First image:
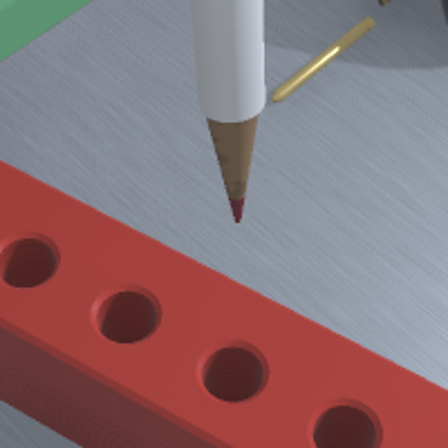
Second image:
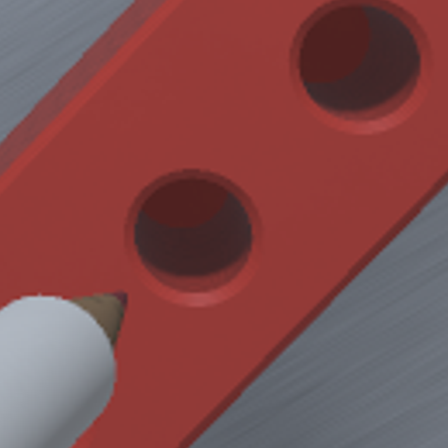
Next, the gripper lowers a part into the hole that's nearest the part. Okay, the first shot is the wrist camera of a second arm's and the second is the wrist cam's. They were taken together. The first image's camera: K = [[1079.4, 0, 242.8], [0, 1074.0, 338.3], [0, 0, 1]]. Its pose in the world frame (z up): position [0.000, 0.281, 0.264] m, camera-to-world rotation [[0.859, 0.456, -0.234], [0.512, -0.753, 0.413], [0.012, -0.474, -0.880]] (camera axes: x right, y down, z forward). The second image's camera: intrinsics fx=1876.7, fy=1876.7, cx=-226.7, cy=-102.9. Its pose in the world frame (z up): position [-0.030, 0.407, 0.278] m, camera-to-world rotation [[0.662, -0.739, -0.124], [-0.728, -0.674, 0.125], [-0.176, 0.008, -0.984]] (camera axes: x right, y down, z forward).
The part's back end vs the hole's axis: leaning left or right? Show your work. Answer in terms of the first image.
Leading end at (237, 220)
30 mm back along its center line: (230, 85)
If it were straight, that would be at (239, 114)
The difference has a component of 9.1 px left
At about 6.16 px/mm, that's 9.1 / 6.16 = 1.5 mm
Its back end leans asin(1.5 / 30) = 3° that way, so its leading end points right
Final answer: Left
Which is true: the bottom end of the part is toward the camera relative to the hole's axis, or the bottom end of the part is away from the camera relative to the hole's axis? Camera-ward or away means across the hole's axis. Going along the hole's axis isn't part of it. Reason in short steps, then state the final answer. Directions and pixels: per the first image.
Leading end at (237, 220), hole at (232, 371)
Gap along the axis ≈ 45.1 mm
Pushed straight in, it lands at (236, 336)
Its miss has a component of 35.3 px away from the camera
Scale that way ≈ 4.02 px/mm
Offset = 35.3 / 4.02 = 8.8 mm
Final answer: Away
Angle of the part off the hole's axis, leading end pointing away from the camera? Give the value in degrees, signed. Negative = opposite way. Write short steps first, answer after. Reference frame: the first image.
Leading end at (237, 220)
30 mm back along its center line: (230, 85)
If it were straight, that would be at (239, 114)
The difference has a component of 32.1 px away from the camera
At about 4.75 px/mm, that's 32.1 / 4.75 = 6.8 mm
Its back end leans asin(6.8 / 30) = 13° that way, so its leading end points toward the camera
Final answer: -13
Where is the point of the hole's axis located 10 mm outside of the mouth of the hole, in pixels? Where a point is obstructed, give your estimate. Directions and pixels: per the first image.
(232, 350)
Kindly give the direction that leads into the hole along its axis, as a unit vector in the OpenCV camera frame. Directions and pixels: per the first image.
[-0.01, 0.47, 0.88]
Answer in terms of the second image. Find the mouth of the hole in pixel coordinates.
(193, 237)
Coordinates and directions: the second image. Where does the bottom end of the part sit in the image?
(122, 297)
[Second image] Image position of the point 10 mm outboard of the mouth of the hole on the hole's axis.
(197, 254)
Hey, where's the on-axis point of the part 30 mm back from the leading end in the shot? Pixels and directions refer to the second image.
(36, 374)
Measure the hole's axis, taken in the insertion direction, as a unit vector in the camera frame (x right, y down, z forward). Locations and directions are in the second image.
[0.18, -0.01, 0.98]
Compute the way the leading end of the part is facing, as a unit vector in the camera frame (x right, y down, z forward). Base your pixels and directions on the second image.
[0.40, -0.01, 0.92]
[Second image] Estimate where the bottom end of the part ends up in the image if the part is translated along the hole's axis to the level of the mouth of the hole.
(119, 214)
